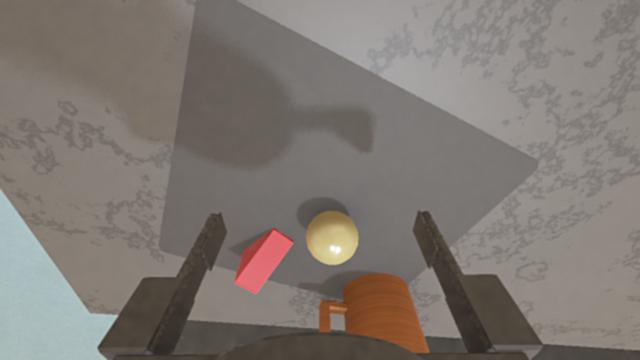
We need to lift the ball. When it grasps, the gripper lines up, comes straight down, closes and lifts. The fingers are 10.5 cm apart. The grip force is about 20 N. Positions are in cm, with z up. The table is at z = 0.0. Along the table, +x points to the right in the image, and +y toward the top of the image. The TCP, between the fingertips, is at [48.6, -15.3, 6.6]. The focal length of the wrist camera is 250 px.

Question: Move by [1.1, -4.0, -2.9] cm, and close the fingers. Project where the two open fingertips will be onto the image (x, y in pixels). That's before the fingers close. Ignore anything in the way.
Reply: [263, 234] and [405, 233]

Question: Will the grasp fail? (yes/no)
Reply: yes

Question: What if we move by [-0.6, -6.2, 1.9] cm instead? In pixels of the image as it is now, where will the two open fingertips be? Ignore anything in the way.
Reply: [226, 315] and [393, 314]

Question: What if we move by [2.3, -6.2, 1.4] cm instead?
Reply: [273, 307] and [436, 306]

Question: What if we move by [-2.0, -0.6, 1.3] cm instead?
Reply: [180, 247] and [380, 245]

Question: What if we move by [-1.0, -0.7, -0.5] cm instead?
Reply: [213, 225] and [392, 223]

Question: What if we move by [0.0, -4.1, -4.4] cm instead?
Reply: [253, 221] and [386, 220]

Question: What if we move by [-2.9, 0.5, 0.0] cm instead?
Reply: [169, 215] and [363, 213]

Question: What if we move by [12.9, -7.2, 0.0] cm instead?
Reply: [426, 296] and [574, 294]

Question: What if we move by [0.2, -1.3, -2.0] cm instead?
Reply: [241, 216] and [403, 214]
